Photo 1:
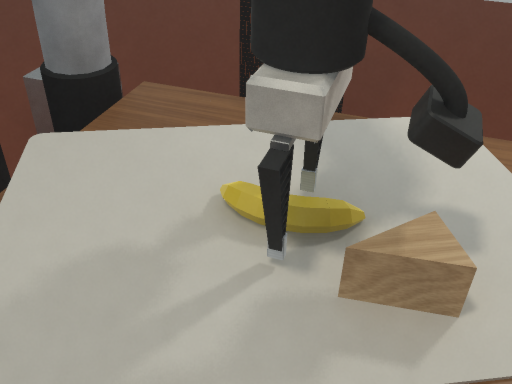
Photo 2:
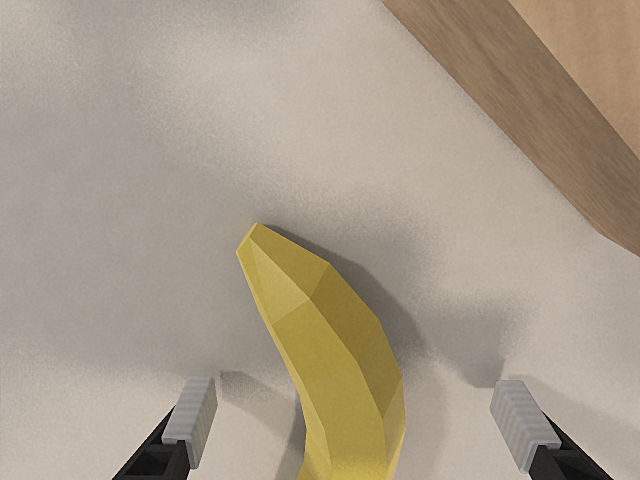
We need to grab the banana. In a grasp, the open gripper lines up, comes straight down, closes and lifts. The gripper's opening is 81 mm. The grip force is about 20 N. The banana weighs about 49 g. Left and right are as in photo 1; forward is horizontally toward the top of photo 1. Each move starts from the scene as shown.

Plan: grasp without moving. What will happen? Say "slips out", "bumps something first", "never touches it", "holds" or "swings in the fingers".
holds

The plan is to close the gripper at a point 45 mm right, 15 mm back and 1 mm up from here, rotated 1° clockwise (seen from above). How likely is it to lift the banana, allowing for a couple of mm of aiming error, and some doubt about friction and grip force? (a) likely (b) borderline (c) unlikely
b

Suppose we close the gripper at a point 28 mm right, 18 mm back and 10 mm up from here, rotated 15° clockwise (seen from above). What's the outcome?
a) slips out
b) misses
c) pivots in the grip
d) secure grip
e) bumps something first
a

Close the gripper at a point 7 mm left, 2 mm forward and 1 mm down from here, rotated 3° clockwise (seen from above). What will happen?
It's held firmly, and lifts cleanly.

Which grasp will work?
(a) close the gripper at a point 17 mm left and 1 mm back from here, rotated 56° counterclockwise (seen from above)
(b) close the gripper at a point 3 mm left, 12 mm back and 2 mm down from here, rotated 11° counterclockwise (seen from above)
(b)

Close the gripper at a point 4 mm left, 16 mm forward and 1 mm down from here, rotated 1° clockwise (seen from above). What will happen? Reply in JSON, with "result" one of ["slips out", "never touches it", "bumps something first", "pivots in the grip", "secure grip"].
{"result": "secure grip"}
